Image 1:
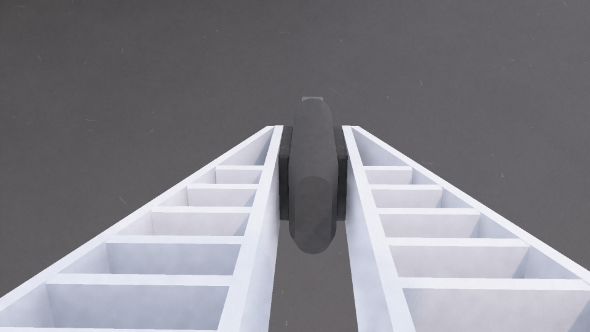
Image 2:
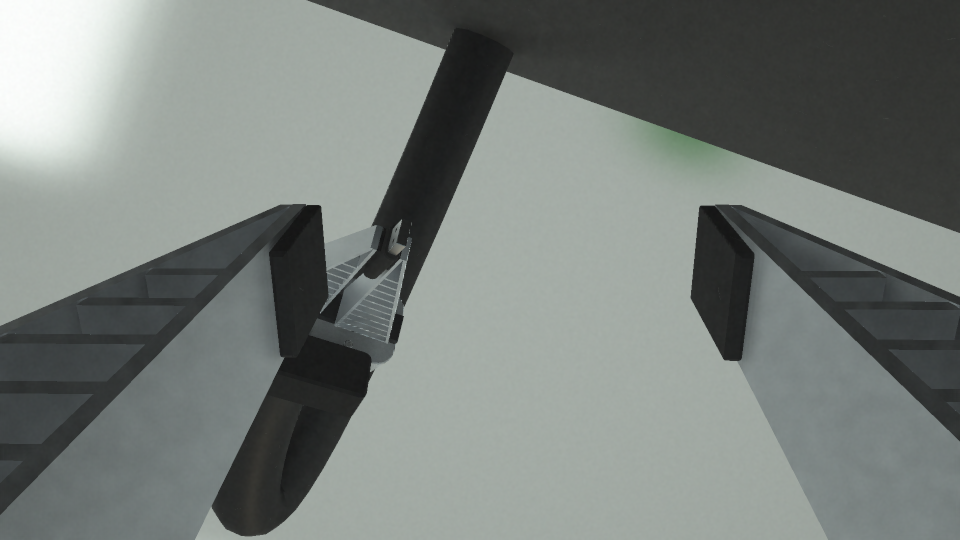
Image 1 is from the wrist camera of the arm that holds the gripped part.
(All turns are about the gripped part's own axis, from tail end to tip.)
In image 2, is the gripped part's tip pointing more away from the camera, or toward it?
toward
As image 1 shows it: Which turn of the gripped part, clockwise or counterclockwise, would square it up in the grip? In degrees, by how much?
0°
